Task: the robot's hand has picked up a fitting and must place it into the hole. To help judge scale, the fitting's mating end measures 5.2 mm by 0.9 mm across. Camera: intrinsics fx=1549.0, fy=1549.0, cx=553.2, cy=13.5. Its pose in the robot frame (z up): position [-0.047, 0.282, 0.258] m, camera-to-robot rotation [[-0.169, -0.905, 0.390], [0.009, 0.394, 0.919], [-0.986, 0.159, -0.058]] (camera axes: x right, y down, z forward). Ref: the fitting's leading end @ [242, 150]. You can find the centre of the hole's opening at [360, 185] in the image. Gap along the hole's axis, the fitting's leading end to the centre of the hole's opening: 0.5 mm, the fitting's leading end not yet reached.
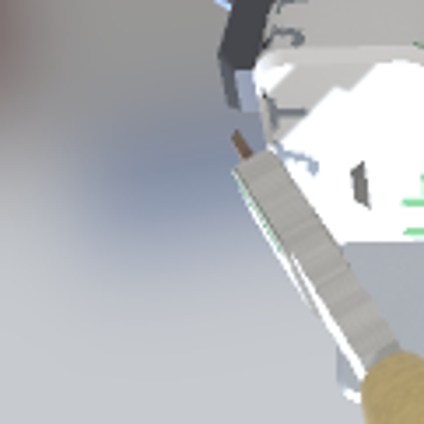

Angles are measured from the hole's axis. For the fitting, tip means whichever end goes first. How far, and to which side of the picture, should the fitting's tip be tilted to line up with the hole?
22° to the right
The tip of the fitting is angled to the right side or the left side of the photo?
It is angled to the left side.
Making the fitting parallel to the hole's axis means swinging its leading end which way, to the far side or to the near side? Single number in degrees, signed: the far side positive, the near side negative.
-19
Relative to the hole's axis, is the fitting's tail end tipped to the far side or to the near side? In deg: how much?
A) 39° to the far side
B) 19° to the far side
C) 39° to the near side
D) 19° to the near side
D
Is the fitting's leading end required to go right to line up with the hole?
yes
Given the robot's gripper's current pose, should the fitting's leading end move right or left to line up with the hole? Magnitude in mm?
11.7 mm right
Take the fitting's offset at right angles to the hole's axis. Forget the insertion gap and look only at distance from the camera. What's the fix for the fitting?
Move it away from the camera.
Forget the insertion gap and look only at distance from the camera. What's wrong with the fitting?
Too close to the camera.
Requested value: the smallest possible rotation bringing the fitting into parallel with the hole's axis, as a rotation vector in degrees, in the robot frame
[-15, 22, -9]
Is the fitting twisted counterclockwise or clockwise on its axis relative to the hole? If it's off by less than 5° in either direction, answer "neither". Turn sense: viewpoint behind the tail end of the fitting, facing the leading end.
counterclockwise
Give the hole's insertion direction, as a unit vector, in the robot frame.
[0.84, 0.53, -0.14]
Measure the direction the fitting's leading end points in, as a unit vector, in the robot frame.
[0.70, 0.63, 0.33]
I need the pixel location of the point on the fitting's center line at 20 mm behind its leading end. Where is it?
[305, 248]
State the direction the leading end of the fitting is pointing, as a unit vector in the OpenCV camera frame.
[-0.44, -0.34, 0.83]
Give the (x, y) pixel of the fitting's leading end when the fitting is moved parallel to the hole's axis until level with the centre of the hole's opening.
[243, 147]
